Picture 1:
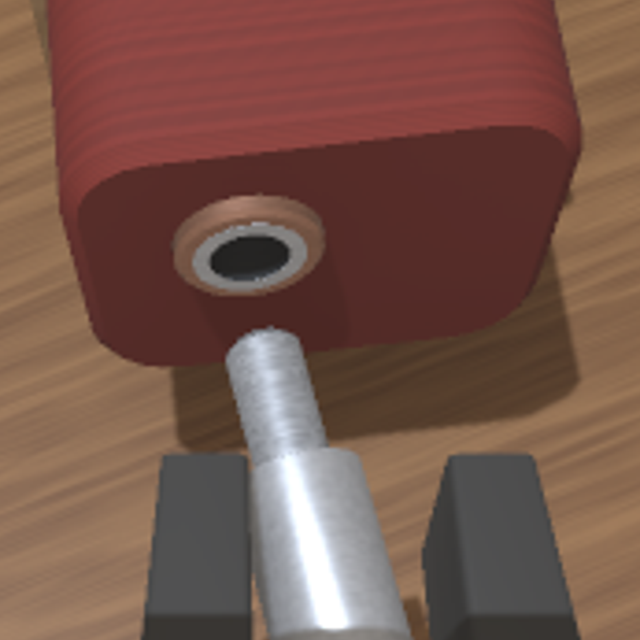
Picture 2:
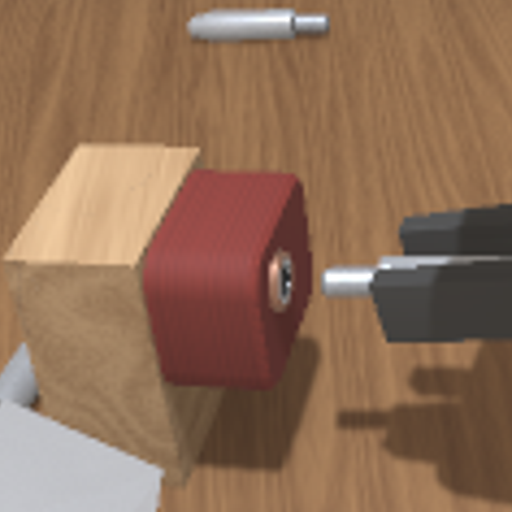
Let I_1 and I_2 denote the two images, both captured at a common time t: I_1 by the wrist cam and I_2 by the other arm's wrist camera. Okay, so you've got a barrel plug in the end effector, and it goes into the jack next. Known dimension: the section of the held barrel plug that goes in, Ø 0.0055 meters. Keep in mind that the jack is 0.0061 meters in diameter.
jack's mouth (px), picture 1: (249, 258)
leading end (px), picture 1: (260, 342)
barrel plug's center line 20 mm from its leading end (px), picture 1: (328, 597)
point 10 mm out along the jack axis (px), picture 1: (264, 377)
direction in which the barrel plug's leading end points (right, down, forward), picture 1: [-0.22, -0.93, 0.31]
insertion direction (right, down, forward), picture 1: [-0.09, -0.94, 0.33]
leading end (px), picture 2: (322, 283)
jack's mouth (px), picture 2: (285, 281)
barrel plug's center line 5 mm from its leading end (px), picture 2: (349, 282)
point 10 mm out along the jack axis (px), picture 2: (337, 283)
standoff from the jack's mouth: 0.007 m
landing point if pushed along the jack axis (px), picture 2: (285, 281)
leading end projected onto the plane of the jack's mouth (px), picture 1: (250, 258)
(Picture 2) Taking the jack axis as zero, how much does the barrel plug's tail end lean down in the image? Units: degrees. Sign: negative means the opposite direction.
-4
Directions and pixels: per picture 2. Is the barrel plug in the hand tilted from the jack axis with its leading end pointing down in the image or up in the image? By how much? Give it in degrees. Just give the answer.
down, 4 deg
